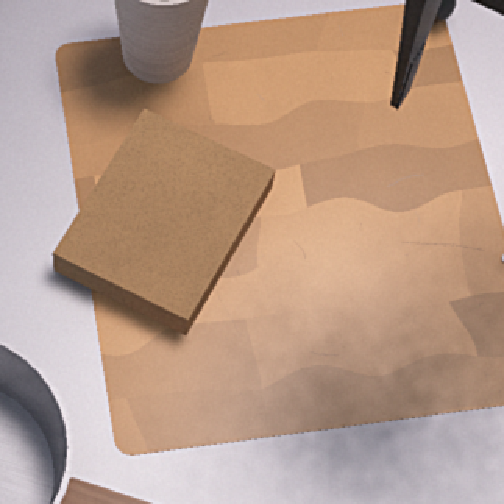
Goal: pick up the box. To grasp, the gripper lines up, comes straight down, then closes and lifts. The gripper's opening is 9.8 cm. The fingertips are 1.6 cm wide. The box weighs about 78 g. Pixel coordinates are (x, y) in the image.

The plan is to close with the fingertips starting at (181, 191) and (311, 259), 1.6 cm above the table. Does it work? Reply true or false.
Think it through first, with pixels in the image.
Way in: a finger hits the box at (186, 175).
Answer: false
